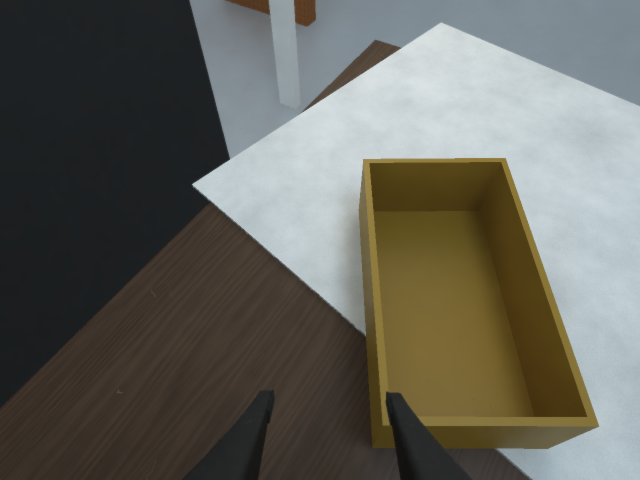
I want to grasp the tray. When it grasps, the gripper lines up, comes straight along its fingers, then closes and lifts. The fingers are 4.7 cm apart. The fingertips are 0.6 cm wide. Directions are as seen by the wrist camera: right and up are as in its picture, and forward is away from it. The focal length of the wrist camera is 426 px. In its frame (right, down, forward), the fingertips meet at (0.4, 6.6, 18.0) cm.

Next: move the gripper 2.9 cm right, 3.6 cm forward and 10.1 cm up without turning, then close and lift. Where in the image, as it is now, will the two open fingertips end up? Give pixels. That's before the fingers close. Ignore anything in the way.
(338, 171) and (431, 171)

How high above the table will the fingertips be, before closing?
10.9 cm

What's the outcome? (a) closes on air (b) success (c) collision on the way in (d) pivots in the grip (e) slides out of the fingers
a

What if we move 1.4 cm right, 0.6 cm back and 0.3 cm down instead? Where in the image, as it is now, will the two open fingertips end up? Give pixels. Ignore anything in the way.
(308, 406) and (423, 408)

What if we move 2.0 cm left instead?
(227, 395) and (338, 397)

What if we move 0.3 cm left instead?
(267, 395) and (379, 397)

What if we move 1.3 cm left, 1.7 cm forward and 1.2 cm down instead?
(250, 407) and (351, 409)
